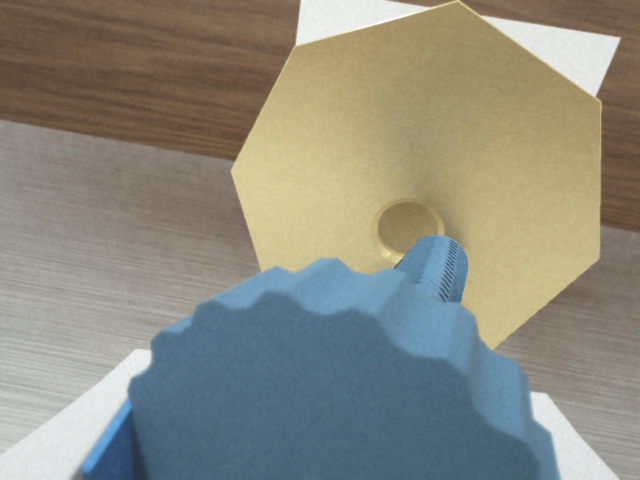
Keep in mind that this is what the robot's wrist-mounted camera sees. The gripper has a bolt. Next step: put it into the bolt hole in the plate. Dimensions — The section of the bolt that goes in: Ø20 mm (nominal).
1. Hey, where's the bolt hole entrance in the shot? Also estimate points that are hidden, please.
x=406, y=232
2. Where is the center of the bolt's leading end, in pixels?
x=437, y=263
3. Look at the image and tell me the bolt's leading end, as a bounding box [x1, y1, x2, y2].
[409, 236, 466, 289]
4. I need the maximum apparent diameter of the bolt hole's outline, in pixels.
62
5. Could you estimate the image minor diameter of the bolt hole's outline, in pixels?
56
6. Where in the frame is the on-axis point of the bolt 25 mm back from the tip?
x=425, y=285
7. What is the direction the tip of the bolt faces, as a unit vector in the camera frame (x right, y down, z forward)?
[0.38, -0.19, 0.90]
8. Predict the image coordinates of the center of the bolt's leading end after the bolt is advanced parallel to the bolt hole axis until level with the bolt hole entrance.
x=437, y=256
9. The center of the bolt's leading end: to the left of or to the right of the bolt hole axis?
right
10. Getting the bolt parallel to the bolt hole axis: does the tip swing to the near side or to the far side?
near side
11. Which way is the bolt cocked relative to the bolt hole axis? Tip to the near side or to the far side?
far side
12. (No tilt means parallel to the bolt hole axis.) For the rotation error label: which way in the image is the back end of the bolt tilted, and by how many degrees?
Left, 8°
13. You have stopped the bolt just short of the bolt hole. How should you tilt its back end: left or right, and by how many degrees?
Right, 8°
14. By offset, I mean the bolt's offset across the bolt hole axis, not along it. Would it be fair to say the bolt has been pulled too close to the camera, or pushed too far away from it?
pushed
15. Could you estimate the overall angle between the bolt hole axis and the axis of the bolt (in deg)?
14
